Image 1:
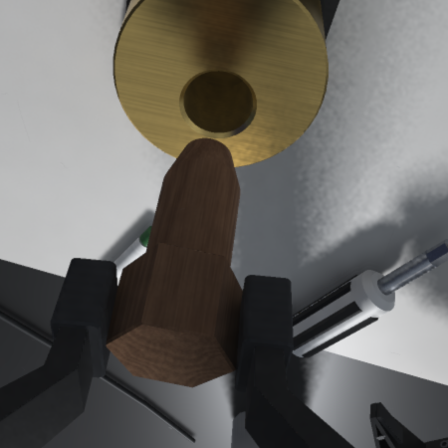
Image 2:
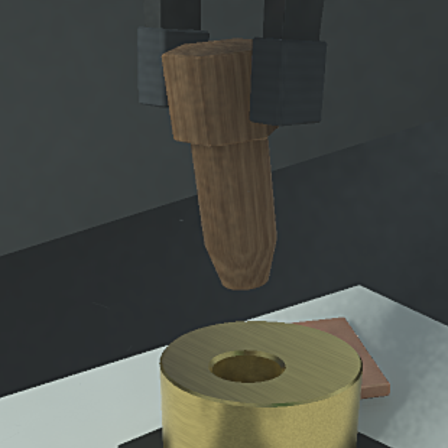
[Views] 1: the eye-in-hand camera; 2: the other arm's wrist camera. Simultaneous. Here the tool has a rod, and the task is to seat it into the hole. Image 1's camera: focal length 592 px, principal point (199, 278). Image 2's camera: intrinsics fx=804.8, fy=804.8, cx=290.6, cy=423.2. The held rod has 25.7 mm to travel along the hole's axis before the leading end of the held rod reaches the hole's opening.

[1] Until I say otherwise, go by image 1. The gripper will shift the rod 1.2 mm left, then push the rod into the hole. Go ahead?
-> Not yet. That move goes the wrong way. Swing the rod's rear end 3° right and 7° closer to the camera, pivoting on its leading end. Shift the rod 1.2 mm right. Then push it straight in.
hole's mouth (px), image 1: (217, 105)
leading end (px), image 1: (207, 157)
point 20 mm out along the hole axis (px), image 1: (213, 145)
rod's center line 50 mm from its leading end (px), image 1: (177, 317)
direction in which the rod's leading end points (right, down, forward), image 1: [0.14, -0.81, 0.57]
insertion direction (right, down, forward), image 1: [0.08, -0.74, 0.67]
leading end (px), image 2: (245, 280)
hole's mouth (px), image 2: (247, 365)
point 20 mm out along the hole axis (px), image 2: (247, 301)
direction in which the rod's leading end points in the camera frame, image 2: [0.08, 0.84, 0.54]
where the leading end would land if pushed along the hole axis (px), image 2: (244, 364)
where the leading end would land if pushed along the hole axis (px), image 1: (213, 104)
